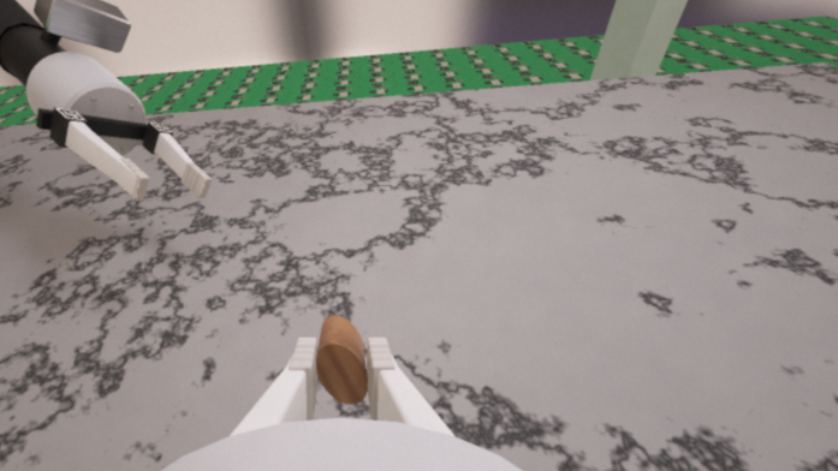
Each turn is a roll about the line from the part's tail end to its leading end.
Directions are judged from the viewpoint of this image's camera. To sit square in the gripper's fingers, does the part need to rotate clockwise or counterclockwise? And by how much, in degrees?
clockwise, 28°
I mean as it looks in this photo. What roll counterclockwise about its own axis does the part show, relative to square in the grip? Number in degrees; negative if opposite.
28
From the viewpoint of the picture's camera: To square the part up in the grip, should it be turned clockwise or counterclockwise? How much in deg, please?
clockwise, 28°
